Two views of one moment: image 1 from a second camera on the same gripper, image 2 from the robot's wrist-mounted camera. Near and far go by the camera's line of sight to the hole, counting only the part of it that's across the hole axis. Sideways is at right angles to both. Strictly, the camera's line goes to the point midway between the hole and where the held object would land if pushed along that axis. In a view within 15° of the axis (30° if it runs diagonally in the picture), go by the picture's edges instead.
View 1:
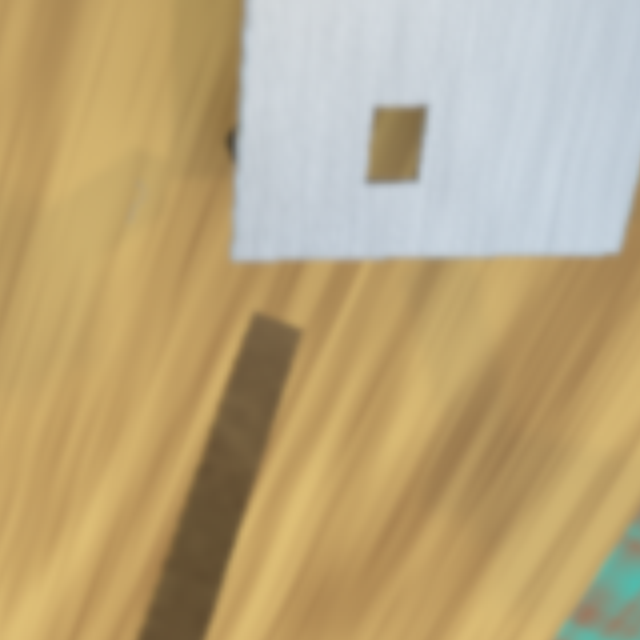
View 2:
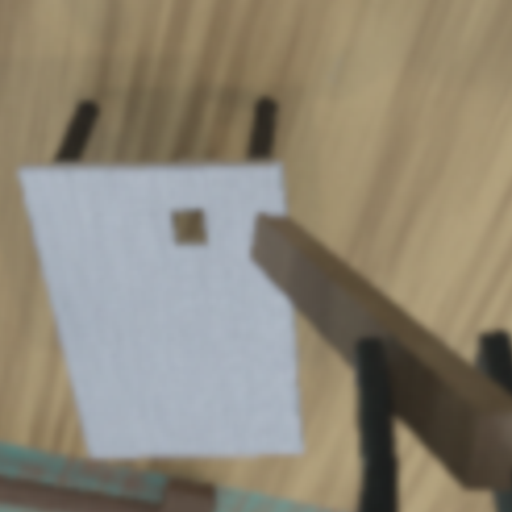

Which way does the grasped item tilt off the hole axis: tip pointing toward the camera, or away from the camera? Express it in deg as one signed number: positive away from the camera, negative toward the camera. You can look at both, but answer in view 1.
-6
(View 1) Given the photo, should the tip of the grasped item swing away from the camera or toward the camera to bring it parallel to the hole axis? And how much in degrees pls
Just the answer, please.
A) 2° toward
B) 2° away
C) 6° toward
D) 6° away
D
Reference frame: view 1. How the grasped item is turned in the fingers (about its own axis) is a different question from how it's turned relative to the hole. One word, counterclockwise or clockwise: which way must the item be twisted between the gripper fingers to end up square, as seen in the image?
counterclockwise
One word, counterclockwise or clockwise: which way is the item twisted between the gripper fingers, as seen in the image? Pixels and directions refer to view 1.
clockwise
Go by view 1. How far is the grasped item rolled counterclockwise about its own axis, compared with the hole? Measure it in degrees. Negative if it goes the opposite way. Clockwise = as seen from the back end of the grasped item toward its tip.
-15
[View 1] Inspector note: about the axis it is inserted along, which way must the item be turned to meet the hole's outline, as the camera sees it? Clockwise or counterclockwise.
counterclockwise
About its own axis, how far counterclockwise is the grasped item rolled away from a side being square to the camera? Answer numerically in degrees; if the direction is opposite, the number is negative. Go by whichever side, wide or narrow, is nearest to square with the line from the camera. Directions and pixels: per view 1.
-4
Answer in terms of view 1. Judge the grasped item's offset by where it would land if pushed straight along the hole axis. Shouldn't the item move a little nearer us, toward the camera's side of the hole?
Yes
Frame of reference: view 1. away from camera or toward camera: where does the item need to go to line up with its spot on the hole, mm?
toward camera, 2.1 mm
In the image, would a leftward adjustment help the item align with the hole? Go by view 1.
No
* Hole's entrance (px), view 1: (396, 145)
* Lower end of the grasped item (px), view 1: (267, 345)
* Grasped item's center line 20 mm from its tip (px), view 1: (222, 478)
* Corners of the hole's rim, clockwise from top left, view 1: (374, 107), (429, 106), (418, 183), (365, 183)
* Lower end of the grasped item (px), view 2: (268, 236)
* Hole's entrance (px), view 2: (189, 228)
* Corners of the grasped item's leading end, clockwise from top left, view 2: (256, 212), (288, 215), (281, 261), (249, 258)
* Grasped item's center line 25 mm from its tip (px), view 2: (312, 278)
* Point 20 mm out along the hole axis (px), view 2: (175, 293)
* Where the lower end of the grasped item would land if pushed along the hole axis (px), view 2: (277, 163)
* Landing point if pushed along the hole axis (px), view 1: (239, 268)
